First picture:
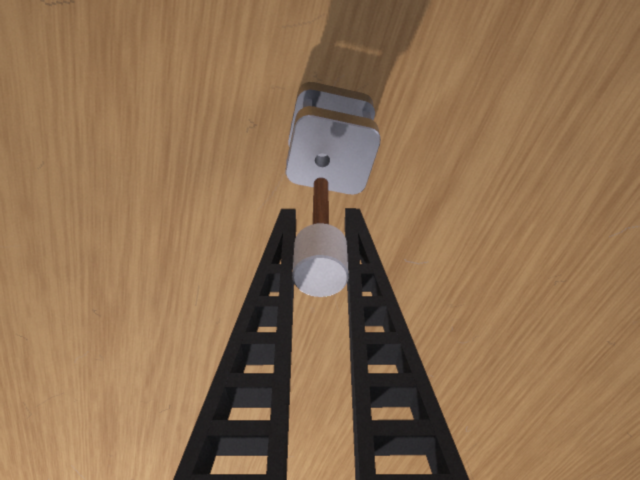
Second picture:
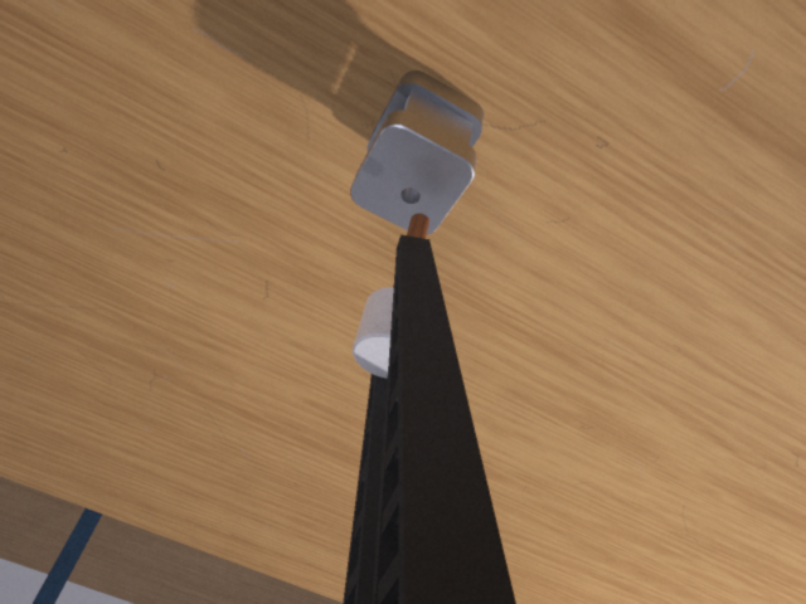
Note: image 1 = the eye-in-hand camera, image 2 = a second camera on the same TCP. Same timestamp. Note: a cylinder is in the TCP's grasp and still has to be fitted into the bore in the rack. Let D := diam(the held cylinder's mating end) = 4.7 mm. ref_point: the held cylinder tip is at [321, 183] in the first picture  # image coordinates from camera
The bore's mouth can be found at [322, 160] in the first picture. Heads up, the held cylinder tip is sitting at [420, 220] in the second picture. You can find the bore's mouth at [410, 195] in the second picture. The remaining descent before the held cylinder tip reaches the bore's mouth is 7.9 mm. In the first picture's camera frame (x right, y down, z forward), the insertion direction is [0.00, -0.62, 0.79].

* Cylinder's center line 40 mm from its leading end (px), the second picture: [390, 342]
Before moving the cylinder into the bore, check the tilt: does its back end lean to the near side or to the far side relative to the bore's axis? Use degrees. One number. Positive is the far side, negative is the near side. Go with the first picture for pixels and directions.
0
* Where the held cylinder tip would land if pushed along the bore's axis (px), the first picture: [320, 171]
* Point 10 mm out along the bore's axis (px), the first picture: [322, 176]
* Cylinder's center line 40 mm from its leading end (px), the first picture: [320, 266]
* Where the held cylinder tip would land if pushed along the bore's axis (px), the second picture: [424, 201]
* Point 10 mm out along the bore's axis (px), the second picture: [403, 219]
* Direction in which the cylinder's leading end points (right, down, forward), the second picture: [0.17, -0.71, 0.68]
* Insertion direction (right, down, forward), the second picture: [0.17, -0.71, 0.68]
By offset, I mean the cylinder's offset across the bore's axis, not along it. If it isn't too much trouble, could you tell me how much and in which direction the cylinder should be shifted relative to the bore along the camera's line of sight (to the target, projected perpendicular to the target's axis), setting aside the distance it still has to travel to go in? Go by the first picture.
4 mm toward the camera
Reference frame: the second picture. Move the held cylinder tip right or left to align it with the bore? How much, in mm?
Left, 4 mm
